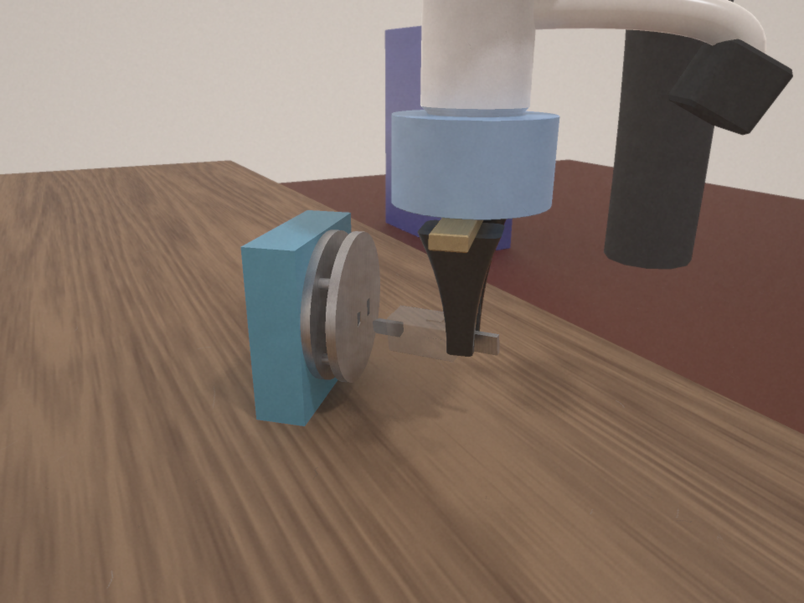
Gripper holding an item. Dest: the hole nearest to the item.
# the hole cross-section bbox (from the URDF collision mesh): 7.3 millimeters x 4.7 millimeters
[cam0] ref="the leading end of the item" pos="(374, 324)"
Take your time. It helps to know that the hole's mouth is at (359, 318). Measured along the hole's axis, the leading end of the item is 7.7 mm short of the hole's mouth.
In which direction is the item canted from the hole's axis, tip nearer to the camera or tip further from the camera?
Further
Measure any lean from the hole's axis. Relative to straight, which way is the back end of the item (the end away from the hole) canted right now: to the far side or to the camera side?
Camera side
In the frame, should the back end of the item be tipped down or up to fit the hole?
up
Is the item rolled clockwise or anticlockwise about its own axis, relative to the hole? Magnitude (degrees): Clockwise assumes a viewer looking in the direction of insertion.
Hard to tell from this view: somewhere between 20° clockwise and 12° anticlockwise. I'd look again from closer, or from another side.
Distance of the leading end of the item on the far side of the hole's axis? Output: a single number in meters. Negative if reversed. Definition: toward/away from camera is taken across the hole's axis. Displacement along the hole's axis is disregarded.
0.0010
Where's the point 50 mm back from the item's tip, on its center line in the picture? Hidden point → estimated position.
(471, 340)
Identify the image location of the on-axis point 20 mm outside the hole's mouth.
(399, 322)
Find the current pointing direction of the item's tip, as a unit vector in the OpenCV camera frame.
[-0.89, -0.13, 0.44]
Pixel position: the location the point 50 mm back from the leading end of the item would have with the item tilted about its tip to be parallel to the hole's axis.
(478, 334)
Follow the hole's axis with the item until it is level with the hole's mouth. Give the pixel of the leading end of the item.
(359, 322)
